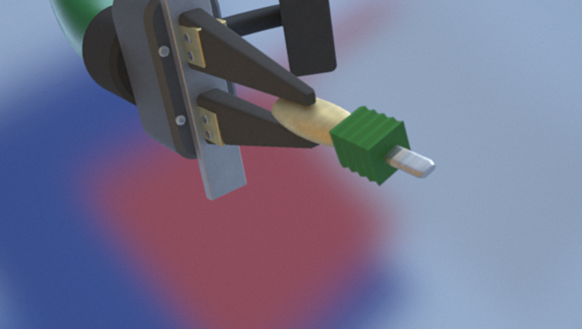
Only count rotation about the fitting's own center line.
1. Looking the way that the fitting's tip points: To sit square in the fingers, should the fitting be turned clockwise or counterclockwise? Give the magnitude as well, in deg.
counterclockwise, 15°
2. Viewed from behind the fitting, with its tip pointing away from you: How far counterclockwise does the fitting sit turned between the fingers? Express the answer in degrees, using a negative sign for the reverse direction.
-15
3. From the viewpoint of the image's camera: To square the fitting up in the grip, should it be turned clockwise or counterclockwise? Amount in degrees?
clockwise, 15°
